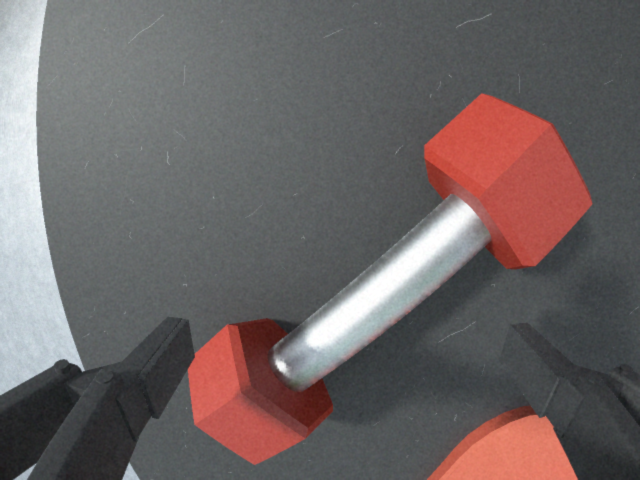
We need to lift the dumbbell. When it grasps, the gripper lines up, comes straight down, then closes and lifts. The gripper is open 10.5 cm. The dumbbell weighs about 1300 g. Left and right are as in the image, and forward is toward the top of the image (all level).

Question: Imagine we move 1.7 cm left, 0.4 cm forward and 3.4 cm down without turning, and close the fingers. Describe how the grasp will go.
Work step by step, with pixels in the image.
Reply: Open fingertips: (184, 285) and (434, 293)
Their height above the table: 2.6 cm
Way in: a finger hits the dumbbell at (441, 283).
Answer: A finger hits the dumbbell on the way in.

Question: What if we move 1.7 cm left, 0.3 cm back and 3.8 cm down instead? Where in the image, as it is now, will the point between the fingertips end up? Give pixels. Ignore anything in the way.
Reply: (306, 304)

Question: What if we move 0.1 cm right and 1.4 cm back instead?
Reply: (356, 383)

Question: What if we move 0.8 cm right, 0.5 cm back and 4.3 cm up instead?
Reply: (399, 472)

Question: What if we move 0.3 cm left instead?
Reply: (344, 348)

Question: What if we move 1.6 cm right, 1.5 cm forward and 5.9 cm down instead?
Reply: (380, 248)

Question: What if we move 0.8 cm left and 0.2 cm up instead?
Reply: (328, 352)

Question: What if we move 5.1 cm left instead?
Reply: (197, 342)

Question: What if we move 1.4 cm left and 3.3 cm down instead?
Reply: (313, 301)
